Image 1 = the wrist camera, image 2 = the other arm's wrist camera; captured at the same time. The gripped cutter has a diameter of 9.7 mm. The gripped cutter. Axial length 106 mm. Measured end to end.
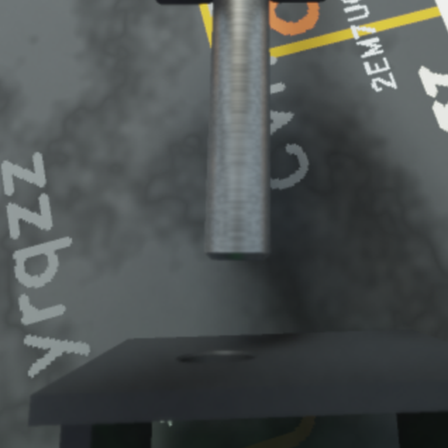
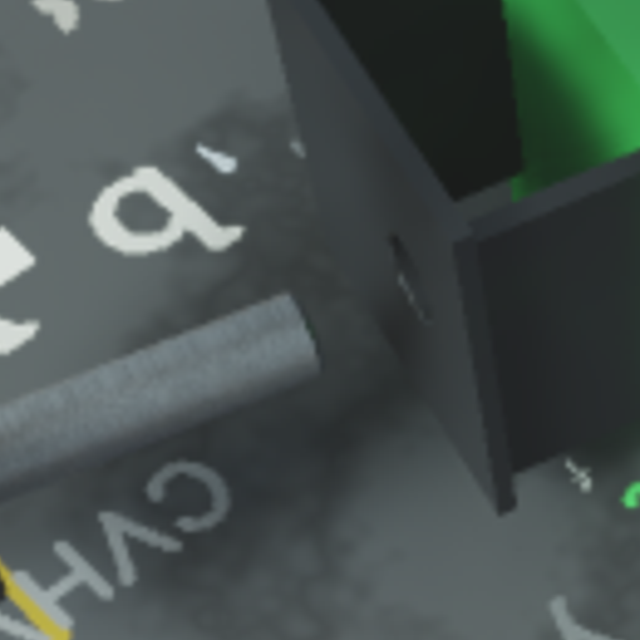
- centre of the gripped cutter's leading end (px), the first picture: (237, 260)
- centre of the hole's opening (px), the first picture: (217, 356)
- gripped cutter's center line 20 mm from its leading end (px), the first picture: (239, 125)
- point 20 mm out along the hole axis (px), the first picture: (216, 200)
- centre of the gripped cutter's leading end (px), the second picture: (310, 331)
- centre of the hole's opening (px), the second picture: (409, 278)
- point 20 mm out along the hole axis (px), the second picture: (247, 348)
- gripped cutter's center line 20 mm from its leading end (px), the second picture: (146, 397)
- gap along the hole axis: 11.9 mm
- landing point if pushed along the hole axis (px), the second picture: (405, 291)
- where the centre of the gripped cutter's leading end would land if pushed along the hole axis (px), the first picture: (238, 351)

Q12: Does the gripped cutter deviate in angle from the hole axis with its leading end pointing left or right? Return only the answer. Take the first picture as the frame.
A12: left

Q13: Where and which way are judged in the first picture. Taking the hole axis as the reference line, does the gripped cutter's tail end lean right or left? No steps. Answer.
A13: right

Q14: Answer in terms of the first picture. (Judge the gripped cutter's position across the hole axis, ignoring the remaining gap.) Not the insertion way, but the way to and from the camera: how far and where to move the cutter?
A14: 4.5 mm closer to the camera

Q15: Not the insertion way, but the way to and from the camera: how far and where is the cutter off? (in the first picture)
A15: 4.5 mm too far from the camera

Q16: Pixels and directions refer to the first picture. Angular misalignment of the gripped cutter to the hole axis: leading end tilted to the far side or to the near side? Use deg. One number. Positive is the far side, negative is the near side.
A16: 0
